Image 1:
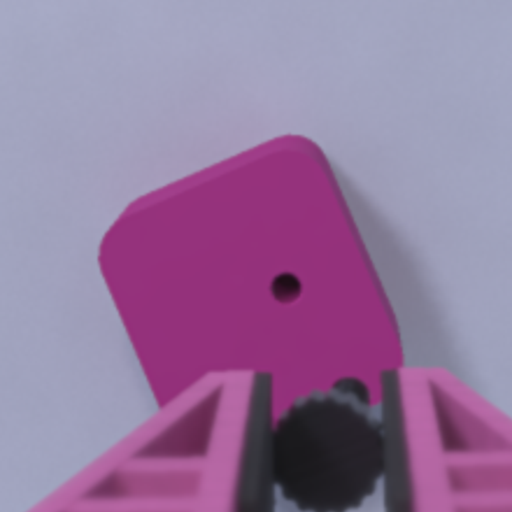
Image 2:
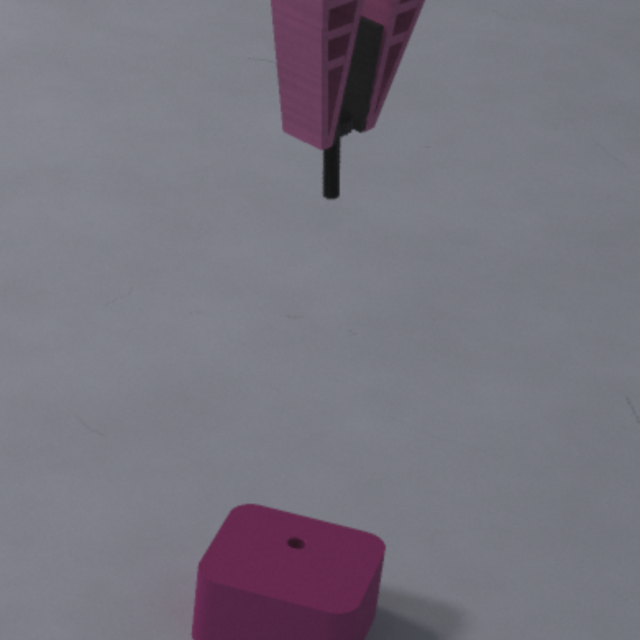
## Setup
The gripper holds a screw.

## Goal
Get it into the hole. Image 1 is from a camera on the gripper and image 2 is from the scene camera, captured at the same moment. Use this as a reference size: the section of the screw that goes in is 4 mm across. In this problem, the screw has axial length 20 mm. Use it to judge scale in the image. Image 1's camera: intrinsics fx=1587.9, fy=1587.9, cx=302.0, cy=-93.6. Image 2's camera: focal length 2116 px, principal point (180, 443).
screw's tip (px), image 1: (350, 397)
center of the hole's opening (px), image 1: (286, 289)
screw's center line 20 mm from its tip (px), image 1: (325, 456)
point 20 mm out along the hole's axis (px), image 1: (281, 320)
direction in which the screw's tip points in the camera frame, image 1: [0.13, 0.06, 0.99]
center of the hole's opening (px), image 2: (297, 542)
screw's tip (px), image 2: (331, 195)
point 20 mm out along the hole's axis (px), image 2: (305, 475)
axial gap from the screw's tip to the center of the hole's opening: 88.5 mm
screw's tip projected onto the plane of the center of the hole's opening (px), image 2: (292, 514)
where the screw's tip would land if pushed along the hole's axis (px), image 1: (345, 229)
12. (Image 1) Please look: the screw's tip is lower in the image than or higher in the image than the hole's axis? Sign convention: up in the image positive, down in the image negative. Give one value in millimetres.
8.9
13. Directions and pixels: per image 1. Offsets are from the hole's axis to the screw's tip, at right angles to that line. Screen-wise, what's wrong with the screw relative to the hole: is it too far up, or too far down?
It's too far up on the screen.
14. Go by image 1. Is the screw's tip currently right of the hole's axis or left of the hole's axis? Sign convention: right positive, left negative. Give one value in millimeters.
8.8
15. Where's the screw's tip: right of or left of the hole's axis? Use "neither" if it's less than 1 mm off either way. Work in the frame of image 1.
right
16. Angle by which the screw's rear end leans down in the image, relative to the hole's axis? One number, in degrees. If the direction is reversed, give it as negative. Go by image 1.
-2
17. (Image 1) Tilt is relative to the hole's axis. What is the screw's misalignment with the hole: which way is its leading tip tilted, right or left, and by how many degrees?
Right, 6 degrees
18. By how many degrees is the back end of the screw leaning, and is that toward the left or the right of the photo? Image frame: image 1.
6°, toward the left.
